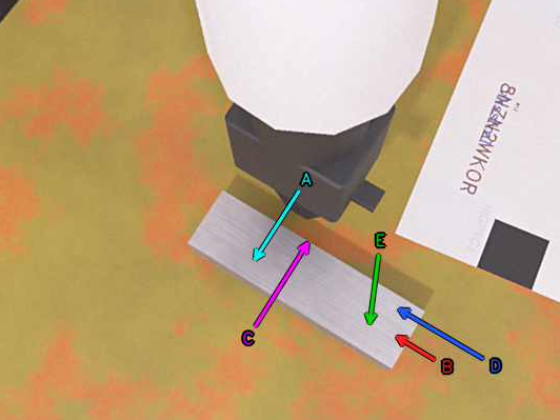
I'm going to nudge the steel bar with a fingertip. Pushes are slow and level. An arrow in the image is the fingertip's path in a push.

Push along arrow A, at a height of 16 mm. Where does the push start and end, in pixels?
From (298, 191) to (255, 258)

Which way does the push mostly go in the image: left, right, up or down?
down

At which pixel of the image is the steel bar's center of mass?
(304, 280)

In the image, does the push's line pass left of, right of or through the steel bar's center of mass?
Left of it

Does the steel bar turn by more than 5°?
Yes
